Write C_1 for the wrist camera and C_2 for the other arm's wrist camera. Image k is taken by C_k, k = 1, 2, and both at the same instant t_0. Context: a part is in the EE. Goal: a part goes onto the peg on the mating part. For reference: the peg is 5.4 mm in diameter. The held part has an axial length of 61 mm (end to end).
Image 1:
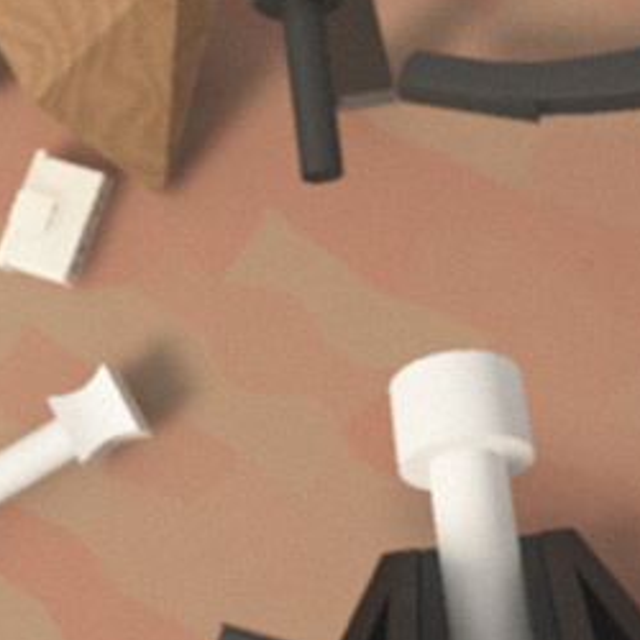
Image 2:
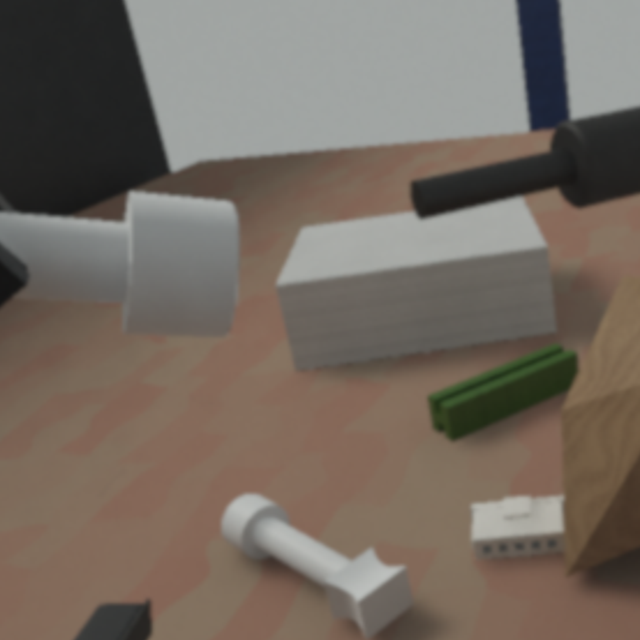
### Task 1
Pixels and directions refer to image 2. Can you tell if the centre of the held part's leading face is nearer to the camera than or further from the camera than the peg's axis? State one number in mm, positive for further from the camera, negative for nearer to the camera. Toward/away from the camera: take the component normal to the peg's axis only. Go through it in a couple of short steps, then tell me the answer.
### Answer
Image 2: leading end at (228, 270), peg at (416, 200)
Image 1: leading end at (455, 380), peg at (322, 176)
Let g be the gap along the axis, d the offset away from image 2's camera, and s the offset downward in image 2
s ≈ 3.1 mm
In image 2 it looks 22.3 mm out along the axis: 0.96 g + 0.29 d = 22.3
In image 1 it looks 12.2 mm across the axis (right is positive): -0.94 d + 0.34 s = 12.2
Solving: g = 26.8 mm, d = -11.9 mm
=> -11.9

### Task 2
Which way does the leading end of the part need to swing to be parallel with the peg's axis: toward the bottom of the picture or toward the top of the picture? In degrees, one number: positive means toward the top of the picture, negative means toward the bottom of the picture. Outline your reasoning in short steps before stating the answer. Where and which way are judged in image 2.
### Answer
Leading end at (228, 270)
20 mm back along its center line: (24, 256)
If it were straight, that would be at (33, 316)
The difference has a component of 59.9 px toward the top of the picture
At about 9.93 px/mm, that's 59.9 / 9.93 = 6.0 mm
Its rear end leans asin(6.0 / 20) = 17° that way, so its leading end points toward the bottom of the picture
=> 17

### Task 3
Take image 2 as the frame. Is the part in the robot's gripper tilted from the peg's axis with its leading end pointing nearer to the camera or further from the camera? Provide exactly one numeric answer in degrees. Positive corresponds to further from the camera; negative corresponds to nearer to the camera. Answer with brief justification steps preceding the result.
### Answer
If it were straight, the part would be seen about 86° from end-on
It's seen about 81° from end-on
Its rear end leans 86 - 81 = 5° nearer to the camera, so its leading end points further from the camera
=> 5

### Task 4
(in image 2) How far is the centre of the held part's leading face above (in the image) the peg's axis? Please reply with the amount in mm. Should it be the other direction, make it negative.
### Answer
-3.1
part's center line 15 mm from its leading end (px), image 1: (472, 502)
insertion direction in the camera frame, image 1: [-0.13, -0.96, 0.27]
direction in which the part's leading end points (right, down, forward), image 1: [-0.09, -0.83, 0.55]
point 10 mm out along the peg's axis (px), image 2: (345, 216)
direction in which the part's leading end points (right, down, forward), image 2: [0.89, 0.04, 0.45]
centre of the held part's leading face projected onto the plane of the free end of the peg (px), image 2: (450, 217)
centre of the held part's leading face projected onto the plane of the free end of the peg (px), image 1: (422, 161)

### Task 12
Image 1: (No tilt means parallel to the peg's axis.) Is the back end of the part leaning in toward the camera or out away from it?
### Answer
toward

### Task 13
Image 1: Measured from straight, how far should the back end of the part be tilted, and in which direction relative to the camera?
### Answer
18°, away from the camera

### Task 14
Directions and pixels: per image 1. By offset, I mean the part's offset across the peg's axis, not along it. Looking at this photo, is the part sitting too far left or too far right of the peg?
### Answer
It's sitting too far right.

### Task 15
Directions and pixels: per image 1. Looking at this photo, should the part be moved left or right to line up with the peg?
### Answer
It should be moved left.
